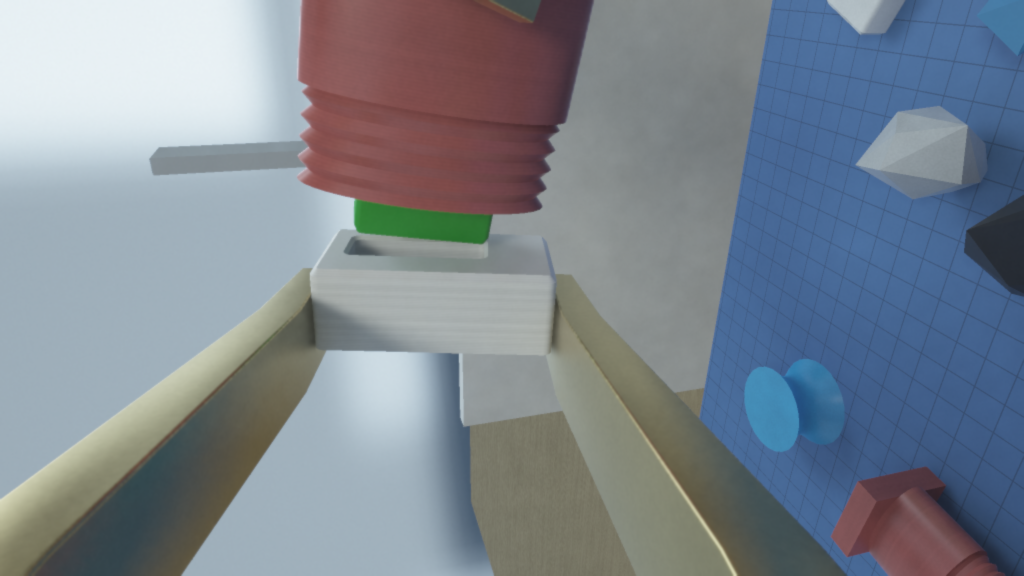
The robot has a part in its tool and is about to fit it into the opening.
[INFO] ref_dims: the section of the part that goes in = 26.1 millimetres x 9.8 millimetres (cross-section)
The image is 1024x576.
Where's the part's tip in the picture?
(420, 229)
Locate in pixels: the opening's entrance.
(417, 246)
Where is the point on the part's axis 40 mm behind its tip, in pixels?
(450, 15)
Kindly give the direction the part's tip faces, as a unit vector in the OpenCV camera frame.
[-0.19, 0.88, 0.43]
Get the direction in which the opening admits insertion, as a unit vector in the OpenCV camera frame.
[-0.05, 0.91, 0.40]
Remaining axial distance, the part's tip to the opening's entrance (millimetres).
3 mm
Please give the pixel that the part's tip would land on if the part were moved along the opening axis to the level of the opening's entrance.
(420, 244)
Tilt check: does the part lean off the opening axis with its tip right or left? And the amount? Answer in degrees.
Left, 8.0°
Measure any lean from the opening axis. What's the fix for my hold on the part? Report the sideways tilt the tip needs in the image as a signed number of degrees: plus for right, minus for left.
8.0°
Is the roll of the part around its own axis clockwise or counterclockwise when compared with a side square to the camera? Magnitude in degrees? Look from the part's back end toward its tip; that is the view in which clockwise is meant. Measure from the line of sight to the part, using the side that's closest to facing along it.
Counterclockwise, 8.6°
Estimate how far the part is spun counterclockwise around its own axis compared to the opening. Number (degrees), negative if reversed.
10.9
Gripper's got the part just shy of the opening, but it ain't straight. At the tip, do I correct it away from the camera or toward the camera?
Toward
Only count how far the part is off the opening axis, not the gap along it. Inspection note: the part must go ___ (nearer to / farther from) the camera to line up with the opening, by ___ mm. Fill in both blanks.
Nearer to, 1 mm
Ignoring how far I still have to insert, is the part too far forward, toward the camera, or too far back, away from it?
It's too far back.
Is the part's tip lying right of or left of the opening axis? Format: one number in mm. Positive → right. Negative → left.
0
